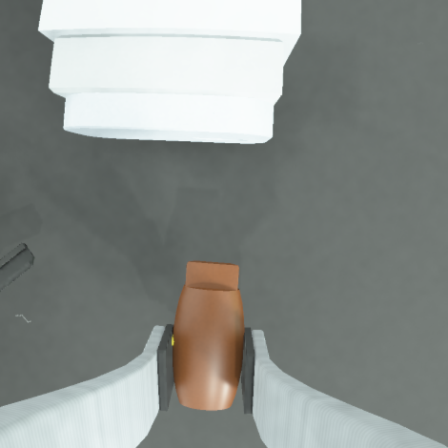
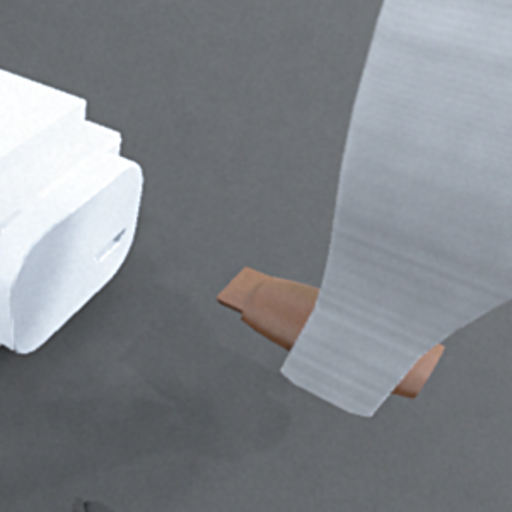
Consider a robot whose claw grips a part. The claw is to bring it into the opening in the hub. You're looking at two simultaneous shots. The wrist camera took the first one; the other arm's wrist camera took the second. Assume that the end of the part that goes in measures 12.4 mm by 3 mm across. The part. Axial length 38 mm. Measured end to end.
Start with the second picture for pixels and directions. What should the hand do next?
Tilt the part's rear end 4.6° away from the camera, pivoting on its tip. Shift the part 3 mm down in the image and 4 mm away from the camera. Then slide it straight in.
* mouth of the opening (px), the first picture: [220, 139]
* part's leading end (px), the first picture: [213, 262]
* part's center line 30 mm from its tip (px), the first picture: [206, 378]
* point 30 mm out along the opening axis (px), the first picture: [215, 260]
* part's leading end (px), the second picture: [229, 286]
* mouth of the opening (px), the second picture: [109, 247]
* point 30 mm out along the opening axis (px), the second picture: [226, 303]
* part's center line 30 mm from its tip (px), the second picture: [383, 352]
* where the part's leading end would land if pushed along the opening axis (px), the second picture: [111, 231]
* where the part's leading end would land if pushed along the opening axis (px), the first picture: [217, 137]
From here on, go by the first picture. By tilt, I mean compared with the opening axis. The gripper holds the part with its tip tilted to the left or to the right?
The tip is tilted to the right.
